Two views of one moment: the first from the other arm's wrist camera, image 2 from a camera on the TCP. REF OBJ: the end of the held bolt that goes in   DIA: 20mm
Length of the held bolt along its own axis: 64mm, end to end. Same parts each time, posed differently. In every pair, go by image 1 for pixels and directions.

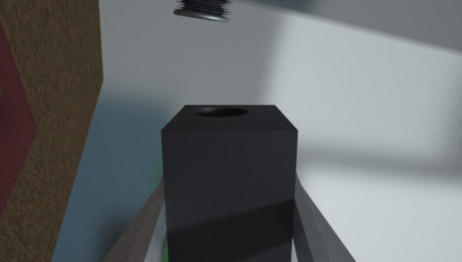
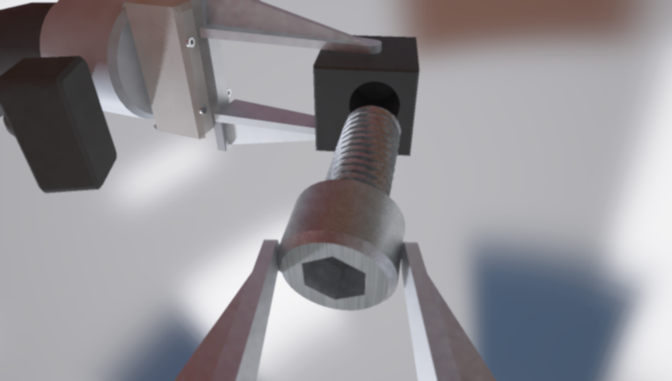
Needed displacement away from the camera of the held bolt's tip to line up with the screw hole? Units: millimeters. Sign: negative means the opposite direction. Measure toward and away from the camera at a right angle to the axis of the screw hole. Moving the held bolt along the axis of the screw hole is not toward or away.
-1

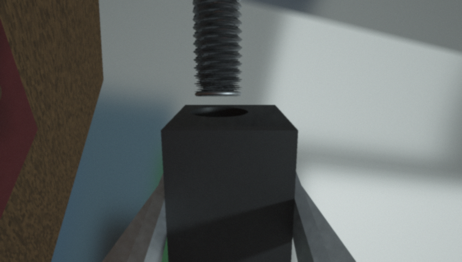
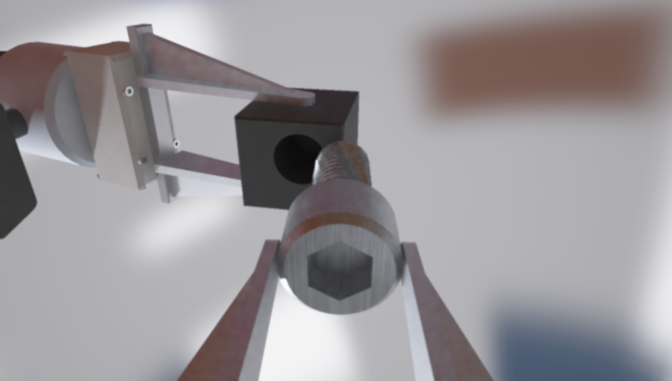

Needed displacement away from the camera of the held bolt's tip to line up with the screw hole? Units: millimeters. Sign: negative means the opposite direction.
-17

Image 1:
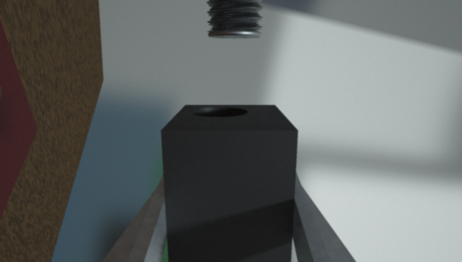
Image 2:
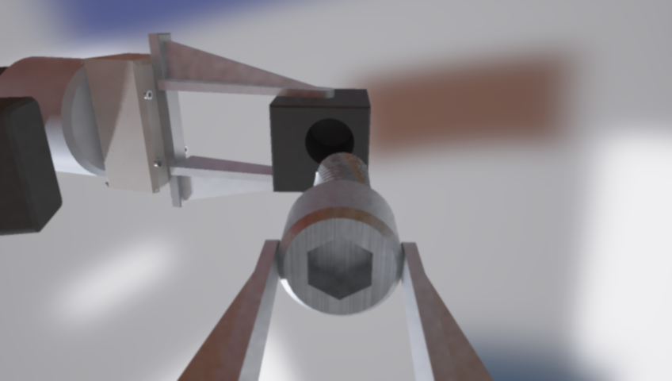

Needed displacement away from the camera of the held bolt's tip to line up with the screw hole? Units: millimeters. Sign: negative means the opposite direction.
-6

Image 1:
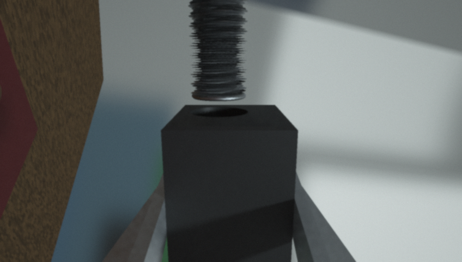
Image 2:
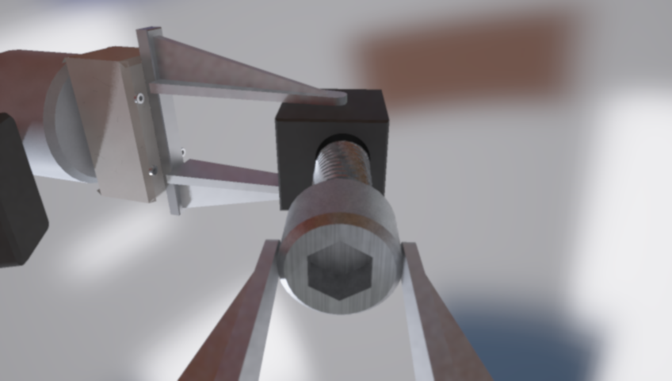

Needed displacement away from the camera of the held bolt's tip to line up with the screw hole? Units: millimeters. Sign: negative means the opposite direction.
0

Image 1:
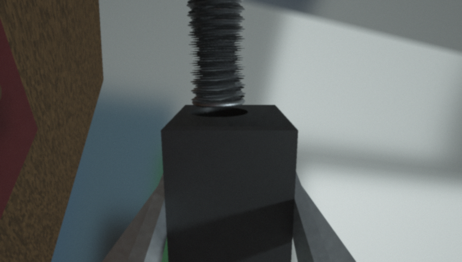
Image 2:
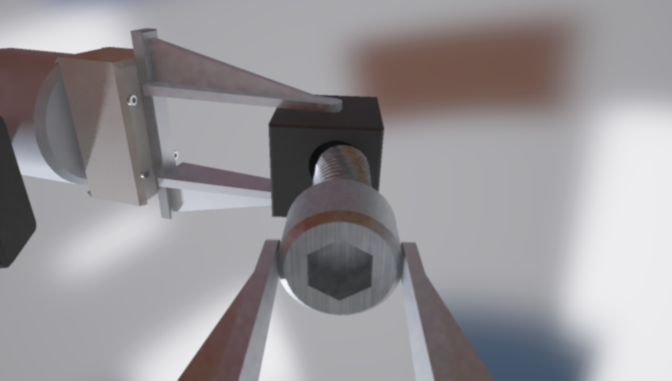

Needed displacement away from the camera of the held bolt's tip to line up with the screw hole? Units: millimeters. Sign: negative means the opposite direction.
-2

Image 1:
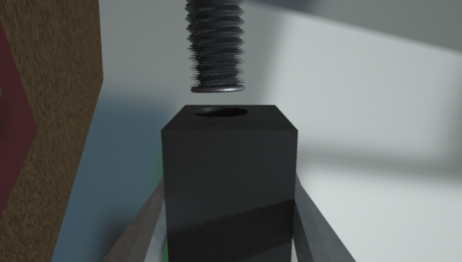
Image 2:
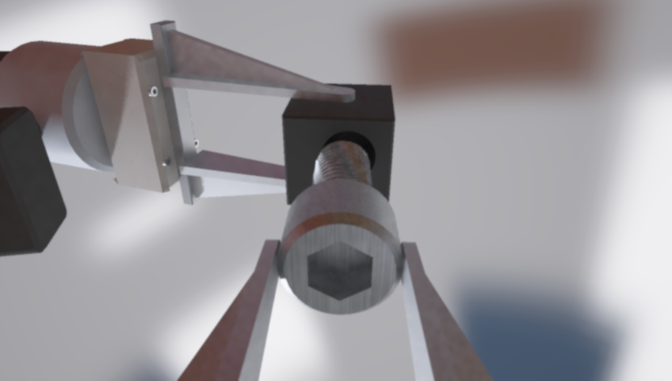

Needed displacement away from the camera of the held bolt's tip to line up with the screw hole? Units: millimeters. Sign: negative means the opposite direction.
2
